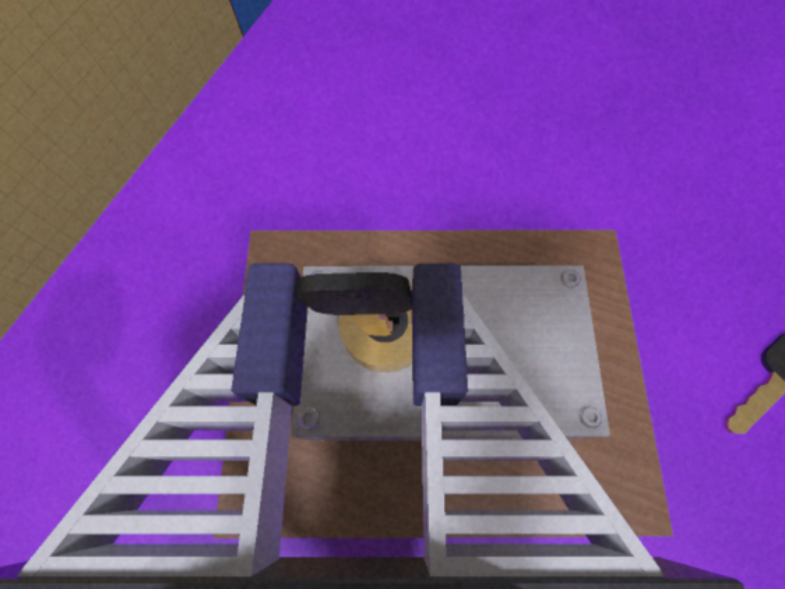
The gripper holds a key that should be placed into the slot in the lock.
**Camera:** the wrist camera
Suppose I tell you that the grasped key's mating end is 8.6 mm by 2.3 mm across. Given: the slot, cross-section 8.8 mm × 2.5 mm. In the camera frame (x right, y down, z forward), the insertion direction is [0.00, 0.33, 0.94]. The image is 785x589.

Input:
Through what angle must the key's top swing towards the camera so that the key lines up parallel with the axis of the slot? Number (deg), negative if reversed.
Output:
-5
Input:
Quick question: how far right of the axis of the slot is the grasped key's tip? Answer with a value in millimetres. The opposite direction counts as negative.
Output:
-1.4
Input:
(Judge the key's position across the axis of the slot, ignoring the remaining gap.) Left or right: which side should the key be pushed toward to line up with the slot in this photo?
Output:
right
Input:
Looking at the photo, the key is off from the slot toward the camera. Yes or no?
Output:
Yes
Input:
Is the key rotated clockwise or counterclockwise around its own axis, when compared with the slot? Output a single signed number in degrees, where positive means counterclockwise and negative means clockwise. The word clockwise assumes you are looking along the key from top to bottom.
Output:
0
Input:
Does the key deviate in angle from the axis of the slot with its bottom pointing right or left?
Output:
right
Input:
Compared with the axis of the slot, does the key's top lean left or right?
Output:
left
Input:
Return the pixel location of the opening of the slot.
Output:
[385, 320]
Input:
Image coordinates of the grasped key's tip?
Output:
[382, 332]
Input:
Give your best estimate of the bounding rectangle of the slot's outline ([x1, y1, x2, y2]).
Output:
[371, 316, 399, 324]
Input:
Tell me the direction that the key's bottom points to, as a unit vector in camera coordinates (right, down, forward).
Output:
[0.08, 0.23, 0.97]
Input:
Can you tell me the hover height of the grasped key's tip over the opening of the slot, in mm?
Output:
3.0
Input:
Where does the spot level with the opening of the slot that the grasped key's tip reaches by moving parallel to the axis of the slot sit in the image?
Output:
[382, 334]
